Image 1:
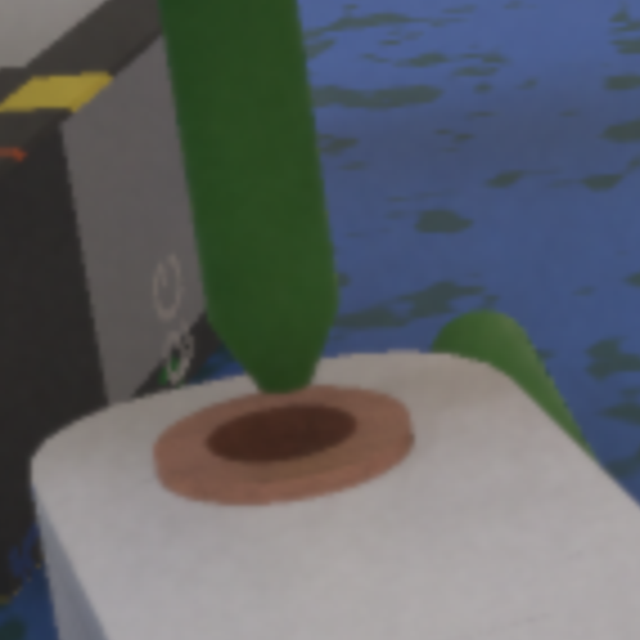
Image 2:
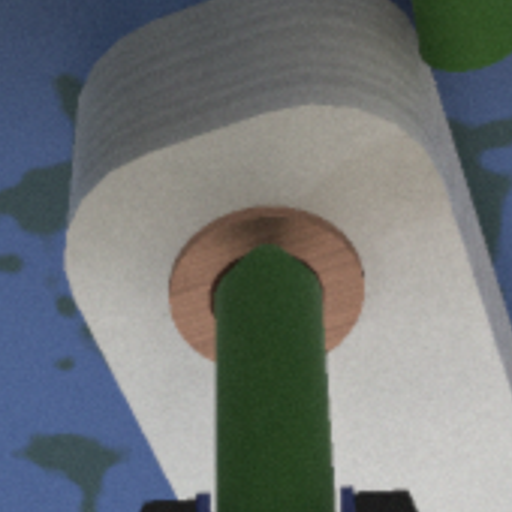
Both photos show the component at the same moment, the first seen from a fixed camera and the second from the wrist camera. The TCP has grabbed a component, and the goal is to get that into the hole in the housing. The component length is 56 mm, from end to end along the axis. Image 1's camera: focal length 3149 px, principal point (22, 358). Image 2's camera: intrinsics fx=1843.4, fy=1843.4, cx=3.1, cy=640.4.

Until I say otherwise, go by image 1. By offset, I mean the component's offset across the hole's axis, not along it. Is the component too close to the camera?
No.

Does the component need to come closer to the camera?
Yes.

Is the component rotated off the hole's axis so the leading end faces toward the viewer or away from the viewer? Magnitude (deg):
0°

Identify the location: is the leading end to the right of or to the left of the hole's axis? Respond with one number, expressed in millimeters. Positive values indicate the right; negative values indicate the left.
1
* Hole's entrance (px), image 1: (281, 433)
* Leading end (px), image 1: (285, 384)
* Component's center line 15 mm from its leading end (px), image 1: (254, 178)
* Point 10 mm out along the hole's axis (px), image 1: (260, 295)
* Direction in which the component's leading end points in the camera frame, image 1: [0.17, 0.93, 0.32]
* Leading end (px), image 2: (267, 261)
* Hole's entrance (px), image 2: (266, 297)
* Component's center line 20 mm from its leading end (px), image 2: (272, 411)
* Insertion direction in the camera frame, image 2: [0.08, -0.74, 0.67]
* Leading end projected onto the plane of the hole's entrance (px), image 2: (266, 250)
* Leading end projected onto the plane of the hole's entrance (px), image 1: (288, 405)
